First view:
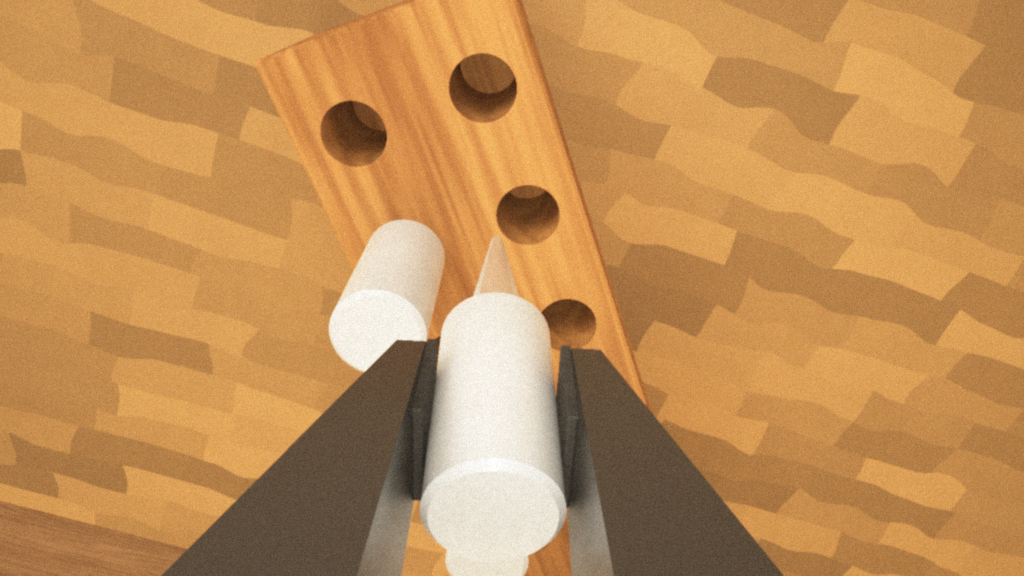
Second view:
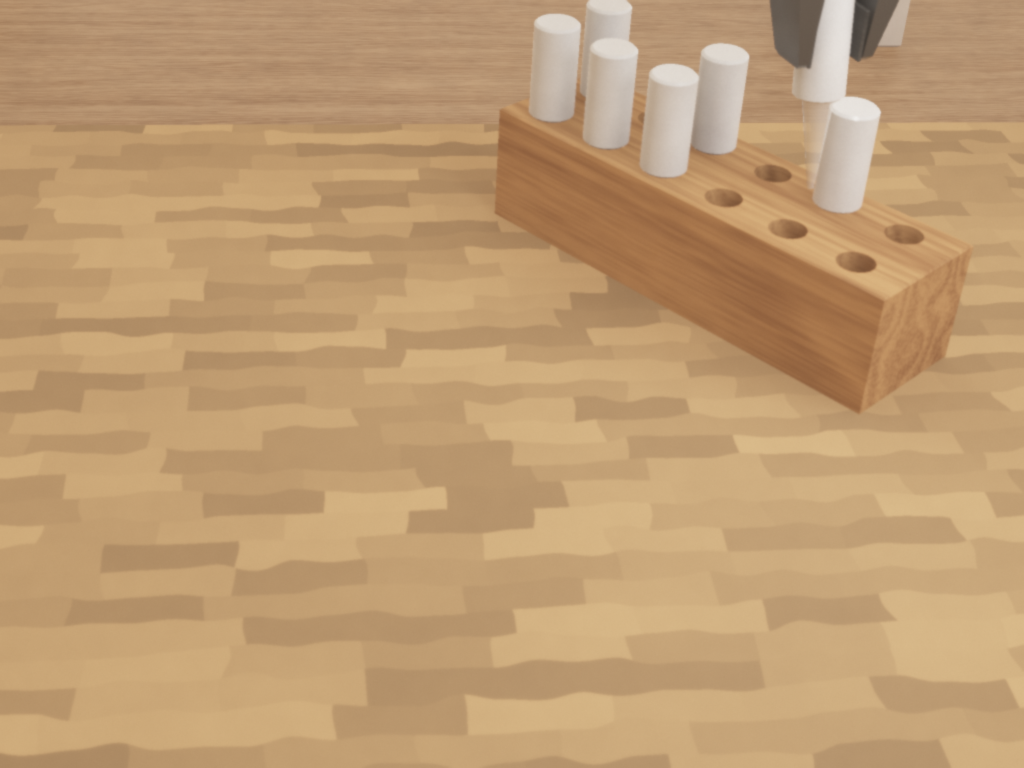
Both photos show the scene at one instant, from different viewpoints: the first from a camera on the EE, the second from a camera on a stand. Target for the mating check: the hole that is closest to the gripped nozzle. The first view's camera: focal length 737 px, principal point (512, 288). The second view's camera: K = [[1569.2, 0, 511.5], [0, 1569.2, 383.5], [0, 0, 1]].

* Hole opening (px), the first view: (527, 215)
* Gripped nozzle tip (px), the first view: (496, 240)
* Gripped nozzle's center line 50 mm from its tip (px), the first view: (494, 392)
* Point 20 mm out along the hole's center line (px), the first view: (529, 248)
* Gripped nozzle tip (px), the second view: (810, 187)
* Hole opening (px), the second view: (787, 229)
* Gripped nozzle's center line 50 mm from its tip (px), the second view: (822, 53)
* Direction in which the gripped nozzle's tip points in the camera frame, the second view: [0.01, 0.86, 0.51]
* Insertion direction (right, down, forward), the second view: [-0.05, 0.81, 0.58]
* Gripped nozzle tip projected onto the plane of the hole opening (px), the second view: (803, 225)
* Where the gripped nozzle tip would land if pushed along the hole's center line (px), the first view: (498, 215)
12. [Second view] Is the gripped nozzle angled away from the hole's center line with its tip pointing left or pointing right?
Right
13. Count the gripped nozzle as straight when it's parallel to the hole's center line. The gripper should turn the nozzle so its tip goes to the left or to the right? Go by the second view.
So the tip goes to the left.
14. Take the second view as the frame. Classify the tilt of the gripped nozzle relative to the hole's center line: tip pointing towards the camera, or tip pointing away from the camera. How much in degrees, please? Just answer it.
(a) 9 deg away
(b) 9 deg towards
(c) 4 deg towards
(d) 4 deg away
c
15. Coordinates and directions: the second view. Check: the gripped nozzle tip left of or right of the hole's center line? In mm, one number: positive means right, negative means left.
5
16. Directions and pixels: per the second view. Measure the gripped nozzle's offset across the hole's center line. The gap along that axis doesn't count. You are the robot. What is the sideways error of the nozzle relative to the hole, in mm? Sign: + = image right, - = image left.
+5 mm
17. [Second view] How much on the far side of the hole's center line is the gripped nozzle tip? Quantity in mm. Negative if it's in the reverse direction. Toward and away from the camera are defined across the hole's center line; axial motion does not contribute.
4
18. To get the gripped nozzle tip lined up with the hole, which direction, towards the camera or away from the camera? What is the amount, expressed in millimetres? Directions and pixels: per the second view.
Towards, 4 mm
